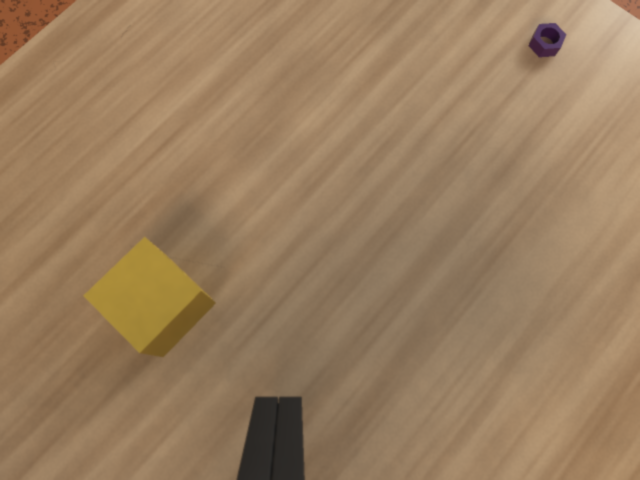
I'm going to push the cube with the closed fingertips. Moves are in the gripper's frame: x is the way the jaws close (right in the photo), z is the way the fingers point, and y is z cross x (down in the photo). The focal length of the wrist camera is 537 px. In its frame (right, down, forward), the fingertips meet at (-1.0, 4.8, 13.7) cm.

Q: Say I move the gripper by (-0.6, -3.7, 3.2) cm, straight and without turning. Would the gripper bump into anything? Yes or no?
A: No
